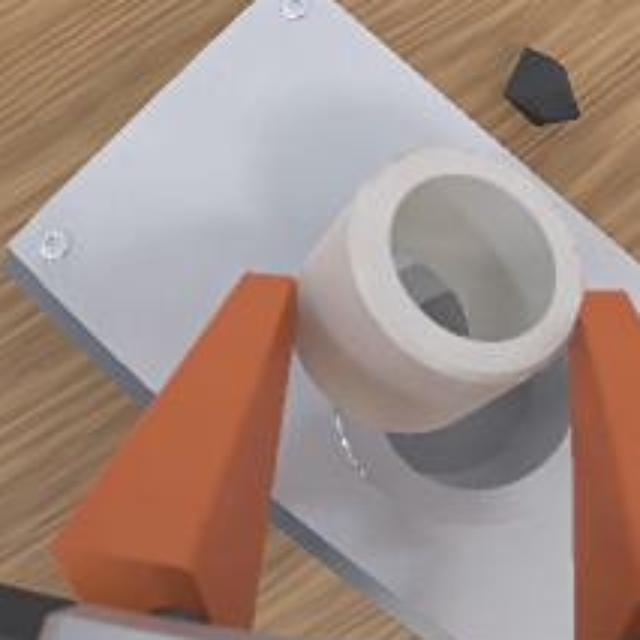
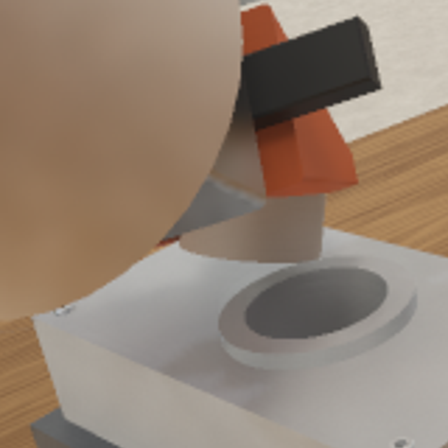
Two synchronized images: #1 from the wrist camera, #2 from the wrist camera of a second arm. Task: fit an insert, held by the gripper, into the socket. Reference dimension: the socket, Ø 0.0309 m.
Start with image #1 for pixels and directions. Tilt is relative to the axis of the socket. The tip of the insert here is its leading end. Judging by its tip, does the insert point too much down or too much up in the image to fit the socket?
down

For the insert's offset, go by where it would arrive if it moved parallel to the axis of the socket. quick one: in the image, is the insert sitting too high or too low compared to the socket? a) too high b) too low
a

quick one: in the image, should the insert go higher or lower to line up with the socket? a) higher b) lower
b

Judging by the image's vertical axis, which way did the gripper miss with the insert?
Up

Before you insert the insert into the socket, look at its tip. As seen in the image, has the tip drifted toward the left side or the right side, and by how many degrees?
The left side, 14 degrees

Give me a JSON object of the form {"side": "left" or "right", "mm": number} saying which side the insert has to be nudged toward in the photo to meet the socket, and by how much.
{"side": "right", "mm": 14}

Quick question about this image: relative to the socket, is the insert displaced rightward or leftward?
It's displaced leftward.

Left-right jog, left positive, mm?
-14 mm
